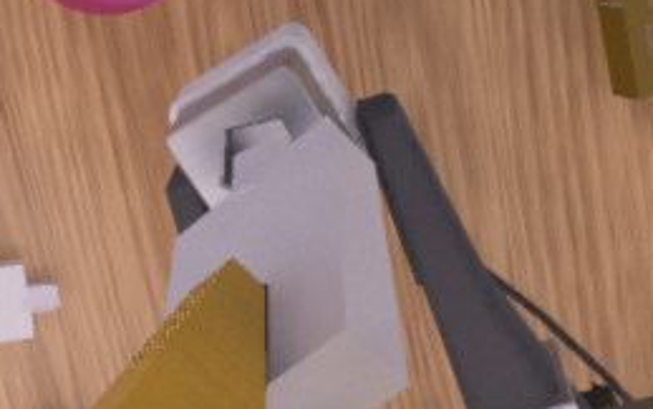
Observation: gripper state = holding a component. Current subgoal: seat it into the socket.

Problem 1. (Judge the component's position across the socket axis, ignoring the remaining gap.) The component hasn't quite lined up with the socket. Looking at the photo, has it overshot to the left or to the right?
It has overshot to the right.
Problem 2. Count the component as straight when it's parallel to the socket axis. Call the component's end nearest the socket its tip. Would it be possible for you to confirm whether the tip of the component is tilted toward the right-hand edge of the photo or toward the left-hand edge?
It is tilted toward the left-hand edge.
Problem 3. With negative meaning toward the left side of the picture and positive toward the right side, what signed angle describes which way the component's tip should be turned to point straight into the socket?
+6°
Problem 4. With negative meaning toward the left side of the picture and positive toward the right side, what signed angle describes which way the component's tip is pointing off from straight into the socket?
-6°
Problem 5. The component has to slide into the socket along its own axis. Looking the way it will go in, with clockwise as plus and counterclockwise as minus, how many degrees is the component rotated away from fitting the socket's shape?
-10°
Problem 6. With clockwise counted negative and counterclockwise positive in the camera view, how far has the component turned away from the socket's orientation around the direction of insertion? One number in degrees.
+10°
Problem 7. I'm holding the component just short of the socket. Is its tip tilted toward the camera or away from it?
Toward the camera.
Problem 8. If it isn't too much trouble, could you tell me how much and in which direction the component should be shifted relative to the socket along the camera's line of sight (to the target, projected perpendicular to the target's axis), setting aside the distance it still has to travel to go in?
3.5 mm away from the camera
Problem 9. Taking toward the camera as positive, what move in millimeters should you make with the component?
-3.5 mm
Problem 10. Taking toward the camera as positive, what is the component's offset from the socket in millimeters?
3.5 mm
